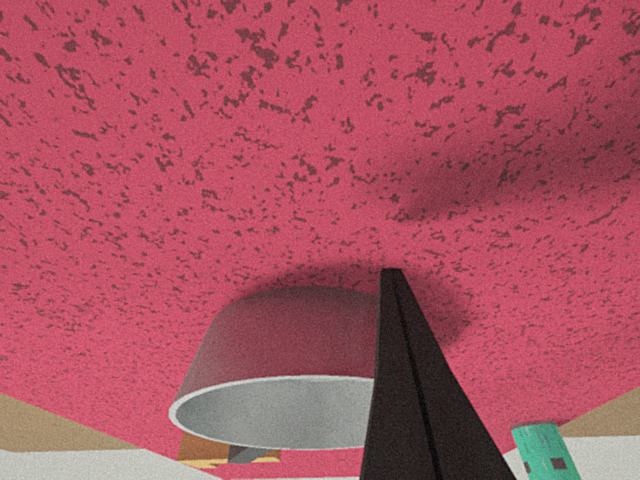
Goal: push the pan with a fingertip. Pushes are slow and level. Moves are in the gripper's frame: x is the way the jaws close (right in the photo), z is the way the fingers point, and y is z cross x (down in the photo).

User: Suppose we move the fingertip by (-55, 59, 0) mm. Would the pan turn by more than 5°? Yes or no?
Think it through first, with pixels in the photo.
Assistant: The push goes from (389, 271) to (267, 341).
In the photo, it goes mostly left.
The center of mass is at (308, 371). Projected to the push's height, it's at (307, 382).
The push's line passes above the center of mass.
Pushing left, above the center of mass, turns it counterclockwise.
Answer: Yes

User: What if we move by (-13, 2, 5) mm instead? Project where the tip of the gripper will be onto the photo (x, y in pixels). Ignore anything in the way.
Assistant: (355, 264)
